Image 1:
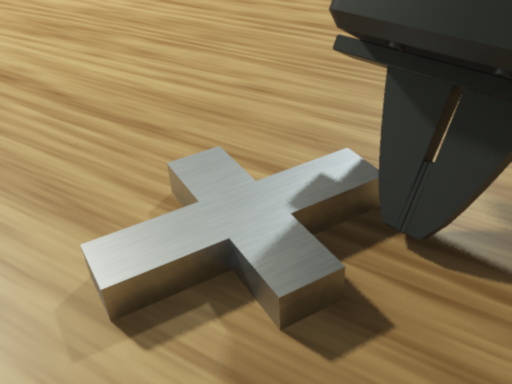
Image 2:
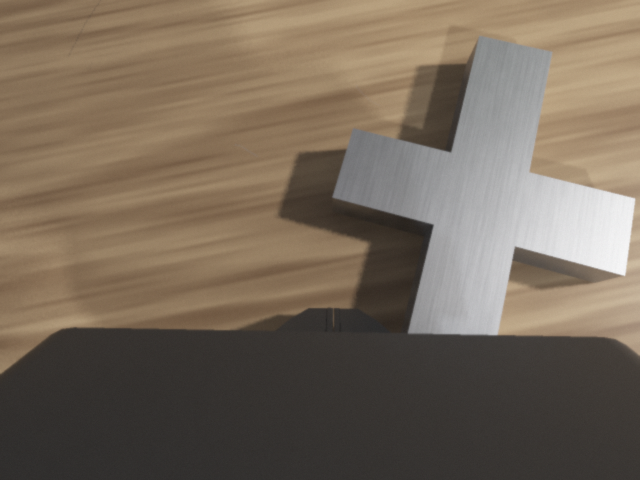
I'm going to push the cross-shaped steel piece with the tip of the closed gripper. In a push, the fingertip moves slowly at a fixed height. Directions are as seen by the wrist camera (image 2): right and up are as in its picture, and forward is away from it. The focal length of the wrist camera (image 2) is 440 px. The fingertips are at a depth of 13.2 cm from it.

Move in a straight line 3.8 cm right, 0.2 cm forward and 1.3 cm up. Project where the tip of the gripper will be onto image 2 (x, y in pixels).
[458, 273]

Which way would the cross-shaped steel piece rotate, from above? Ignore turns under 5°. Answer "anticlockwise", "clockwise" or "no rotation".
anticlockwise

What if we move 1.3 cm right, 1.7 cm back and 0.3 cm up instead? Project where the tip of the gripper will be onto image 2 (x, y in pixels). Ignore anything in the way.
[385, 317]
